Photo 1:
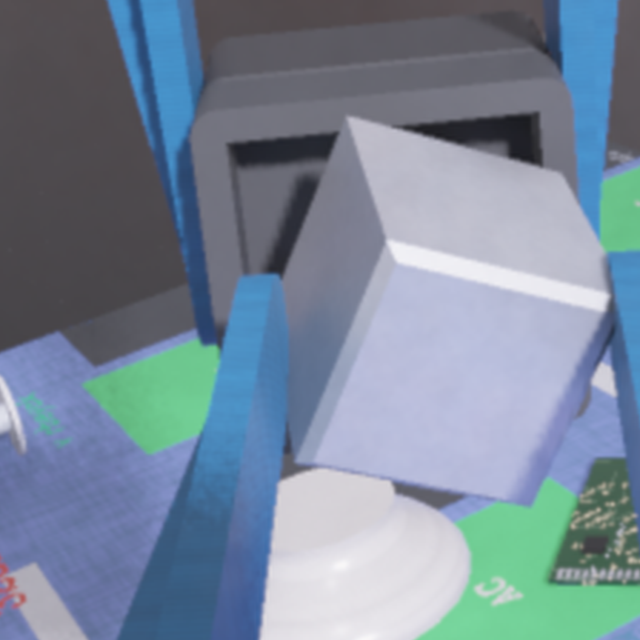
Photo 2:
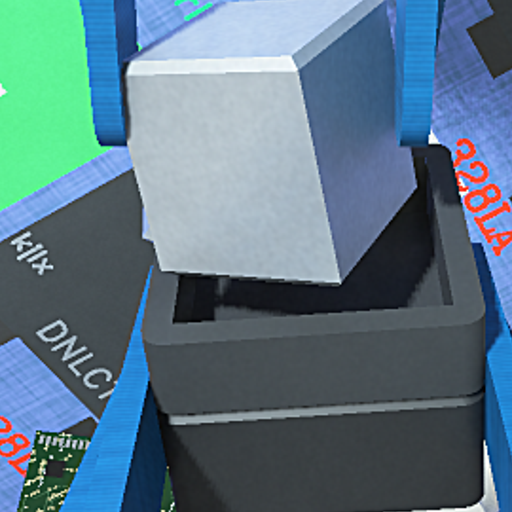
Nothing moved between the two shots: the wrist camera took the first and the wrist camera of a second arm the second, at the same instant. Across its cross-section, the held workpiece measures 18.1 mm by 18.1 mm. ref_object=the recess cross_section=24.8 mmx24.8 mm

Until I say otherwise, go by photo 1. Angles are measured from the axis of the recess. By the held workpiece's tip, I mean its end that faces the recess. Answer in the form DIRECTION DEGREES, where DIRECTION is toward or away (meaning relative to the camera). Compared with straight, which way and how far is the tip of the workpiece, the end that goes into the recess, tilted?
toward 10

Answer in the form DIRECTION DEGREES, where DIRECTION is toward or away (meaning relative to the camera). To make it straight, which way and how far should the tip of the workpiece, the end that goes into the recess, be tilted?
away 10

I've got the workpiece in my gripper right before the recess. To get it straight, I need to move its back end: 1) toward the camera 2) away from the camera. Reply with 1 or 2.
1

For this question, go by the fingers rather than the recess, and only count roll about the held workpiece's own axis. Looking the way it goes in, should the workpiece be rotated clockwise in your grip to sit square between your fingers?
No

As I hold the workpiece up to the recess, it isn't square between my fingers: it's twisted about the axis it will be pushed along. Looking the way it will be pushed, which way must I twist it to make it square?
Counterclockwise

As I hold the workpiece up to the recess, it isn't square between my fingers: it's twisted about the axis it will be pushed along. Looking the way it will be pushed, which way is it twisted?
Clockwise

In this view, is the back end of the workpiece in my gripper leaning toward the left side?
No

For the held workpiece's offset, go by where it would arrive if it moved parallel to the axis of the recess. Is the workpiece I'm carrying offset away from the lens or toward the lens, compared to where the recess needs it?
It's offset toward the lens.

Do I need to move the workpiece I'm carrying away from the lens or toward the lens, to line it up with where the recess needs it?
I need to move it away from the lens.

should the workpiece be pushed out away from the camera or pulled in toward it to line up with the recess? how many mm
pushed out away from the camera, 3.6 mm

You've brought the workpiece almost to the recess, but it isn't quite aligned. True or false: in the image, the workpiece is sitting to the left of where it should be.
False

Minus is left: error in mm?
1.5 mm

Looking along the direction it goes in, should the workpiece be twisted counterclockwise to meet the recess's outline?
Yes.
